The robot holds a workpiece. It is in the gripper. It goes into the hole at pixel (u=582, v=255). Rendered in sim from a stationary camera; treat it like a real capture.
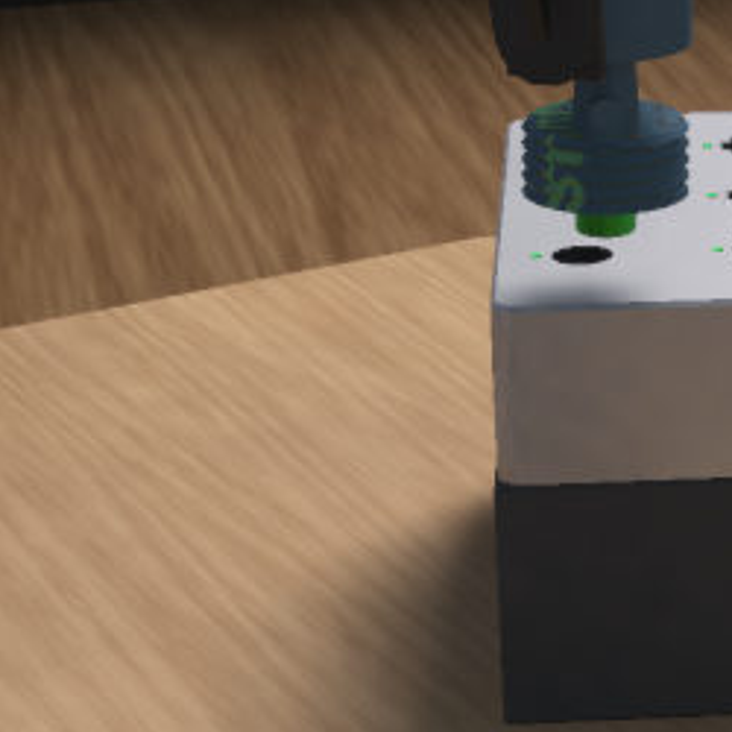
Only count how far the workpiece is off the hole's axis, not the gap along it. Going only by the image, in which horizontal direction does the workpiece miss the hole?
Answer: Rightward
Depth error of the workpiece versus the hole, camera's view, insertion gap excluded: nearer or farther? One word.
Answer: nearer
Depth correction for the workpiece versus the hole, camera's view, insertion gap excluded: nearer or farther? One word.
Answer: farther
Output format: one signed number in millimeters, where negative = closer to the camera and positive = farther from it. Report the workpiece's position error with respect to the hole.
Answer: -19.4
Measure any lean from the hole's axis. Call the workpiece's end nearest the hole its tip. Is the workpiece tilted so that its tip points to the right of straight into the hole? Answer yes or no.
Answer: no
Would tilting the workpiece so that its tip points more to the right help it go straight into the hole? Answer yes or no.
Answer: yes
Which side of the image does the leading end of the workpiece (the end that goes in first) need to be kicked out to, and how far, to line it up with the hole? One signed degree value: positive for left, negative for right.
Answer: -2°
